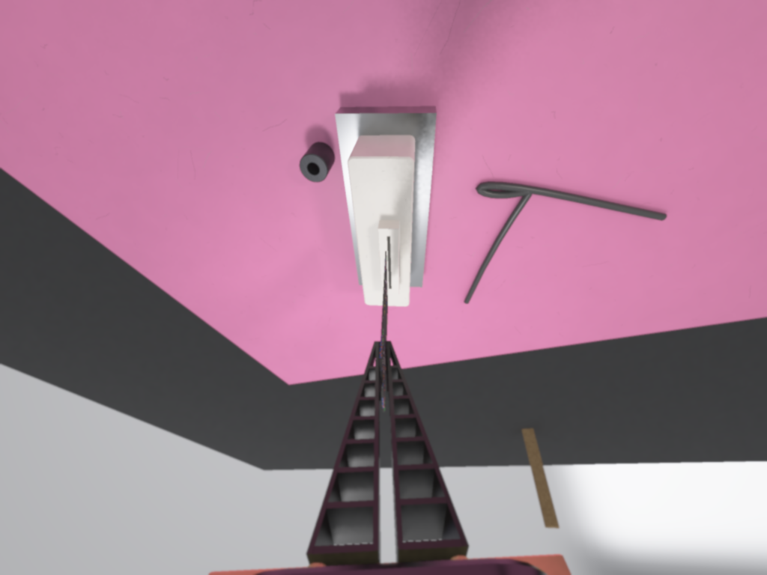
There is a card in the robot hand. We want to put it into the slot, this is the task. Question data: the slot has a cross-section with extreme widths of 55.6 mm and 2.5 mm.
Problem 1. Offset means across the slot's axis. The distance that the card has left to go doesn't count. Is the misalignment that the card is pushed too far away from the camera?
No

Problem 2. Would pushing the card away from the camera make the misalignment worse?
No

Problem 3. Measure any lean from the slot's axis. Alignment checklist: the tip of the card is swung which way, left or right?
left
